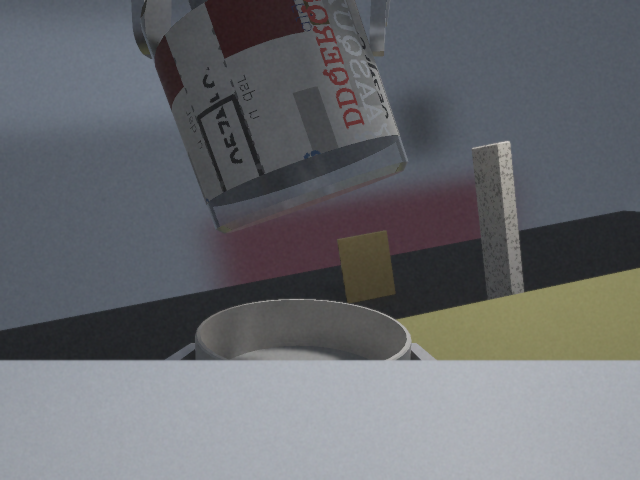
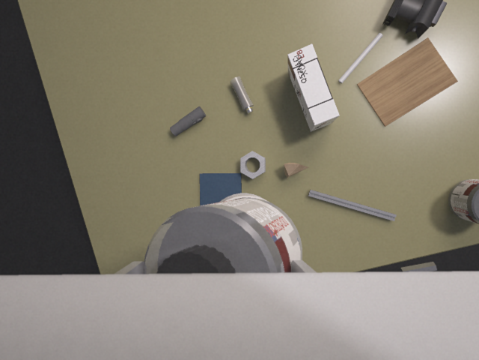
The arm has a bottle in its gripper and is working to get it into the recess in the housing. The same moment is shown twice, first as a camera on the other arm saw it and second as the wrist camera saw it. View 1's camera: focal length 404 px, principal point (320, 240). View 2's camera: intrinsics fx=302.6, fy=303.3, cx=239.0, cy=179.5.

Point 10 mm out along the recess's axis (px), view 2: (247, 243)
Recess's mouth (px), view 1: (304, 327)
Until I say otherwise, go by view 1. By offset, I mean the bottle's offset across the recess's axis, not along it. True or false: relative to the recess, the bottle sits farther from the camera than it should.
True
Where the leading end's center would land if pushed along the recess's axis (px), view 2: (247, 236)
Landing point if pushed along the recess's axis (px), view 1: (309, 324)
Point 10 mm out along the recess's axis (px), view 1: (305, 296)
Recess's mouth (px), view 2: (246, 240)
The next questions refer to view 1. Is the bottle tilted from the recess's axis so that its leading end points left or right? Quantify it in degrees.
Right, 21°
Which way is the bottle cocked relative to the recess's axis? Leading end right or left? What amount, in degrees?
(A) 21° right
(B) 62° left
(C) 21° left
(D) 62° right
A
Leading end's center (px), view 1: (314, 202)
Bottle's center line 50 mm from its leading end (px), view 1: (258, 46)
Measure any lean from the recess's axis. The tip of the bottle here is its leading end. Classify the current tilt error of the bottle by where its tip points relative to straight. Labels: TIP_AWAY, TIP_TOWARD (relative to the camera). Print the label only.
TIP_TOWARD
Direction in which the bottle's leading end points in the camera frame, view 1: [0.33, 0.94, 0.07]
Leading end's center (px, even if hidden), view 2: (251, 248)
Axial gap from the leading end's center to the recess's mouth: 39 mm
